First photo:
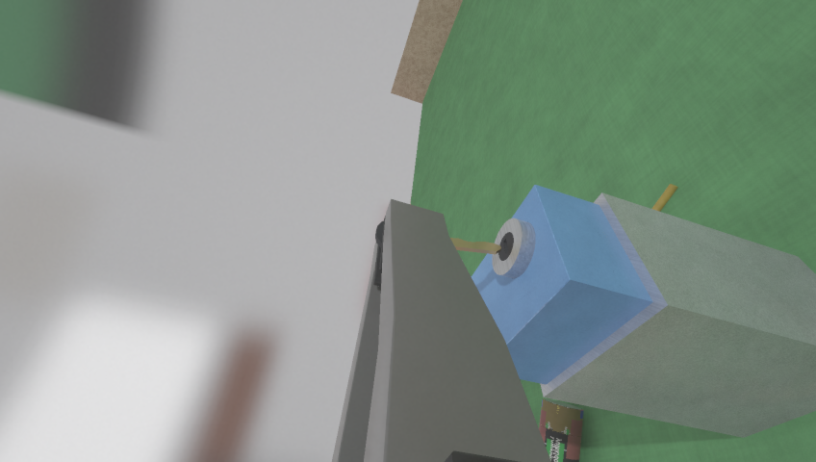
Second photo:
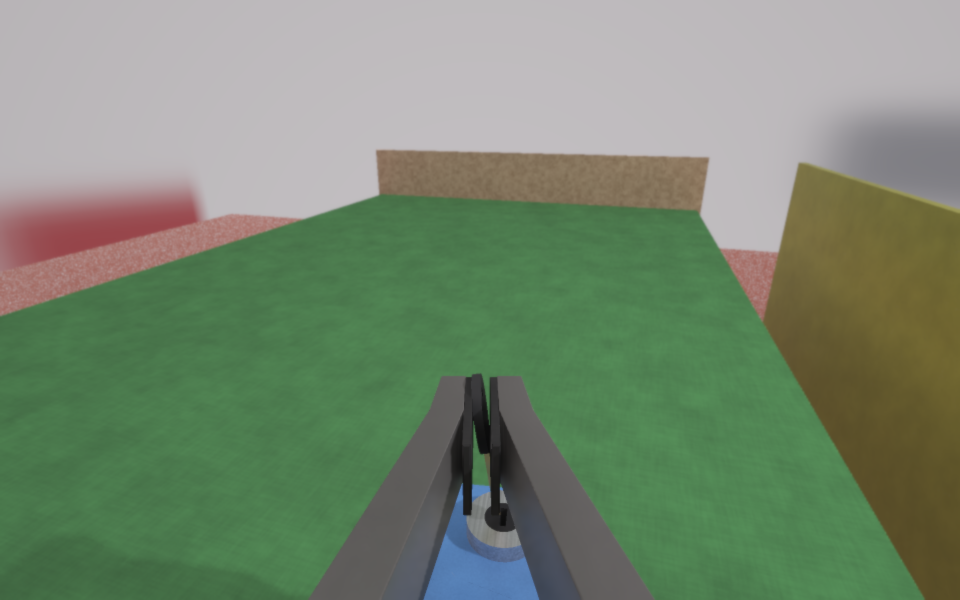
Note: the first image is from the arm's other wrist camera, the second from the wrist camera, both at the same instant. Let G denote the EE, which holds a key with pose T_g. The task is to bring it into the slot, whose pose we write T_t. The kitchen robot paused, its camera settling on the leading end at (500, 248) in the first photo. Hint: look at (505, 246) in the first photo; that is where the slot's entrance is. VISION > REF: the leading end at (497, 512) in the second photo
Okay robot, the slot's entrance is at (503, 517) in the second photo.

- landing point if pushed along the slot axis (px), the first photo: (503, 249)
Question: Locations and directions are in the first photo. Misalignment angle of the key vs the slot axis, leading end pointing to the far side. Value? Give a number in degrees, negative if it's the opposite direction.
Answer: -1
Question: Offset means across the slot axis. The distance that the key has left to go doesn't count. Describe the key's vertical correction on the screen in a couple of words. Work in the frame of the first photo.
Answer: Move it up
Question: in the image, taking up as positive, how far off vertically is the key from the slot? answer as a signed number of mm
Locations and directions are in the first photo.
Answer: -1.6 mm
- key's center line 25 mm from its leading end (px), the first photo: (446, 242)
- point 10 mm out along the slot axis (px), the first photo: (485, 240)
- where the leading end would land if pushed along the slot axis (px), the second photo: (497, 516)
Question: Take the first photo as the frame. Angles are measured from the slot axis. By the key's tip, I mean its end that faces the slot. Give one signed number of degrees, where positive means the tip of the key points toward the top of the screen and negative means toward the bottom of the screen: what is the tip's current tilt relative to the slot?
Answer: 8
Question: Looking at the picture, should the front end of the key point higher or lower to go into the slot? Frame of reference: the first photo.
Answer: lower
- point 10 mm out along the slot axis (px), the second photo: (503, 495)
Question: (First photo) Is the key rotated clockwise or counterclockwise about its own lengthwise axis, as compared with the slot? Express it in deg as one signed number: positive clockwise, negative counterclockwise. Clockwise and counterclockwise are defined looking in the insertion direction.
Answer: -8
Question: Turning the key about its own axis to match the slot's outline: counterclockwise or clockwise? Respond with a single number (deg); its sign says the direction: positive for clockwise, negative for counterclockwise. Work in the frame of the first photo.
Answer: 8
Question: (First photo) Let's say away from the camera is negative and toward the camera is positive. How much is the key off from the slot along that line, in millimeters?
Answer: -1.1 mm
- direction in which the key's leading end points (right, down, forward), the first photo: [0.98, 0.12, 0.15]
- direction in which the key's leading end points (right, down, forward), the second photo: [0.13, 0.90, 0.40]
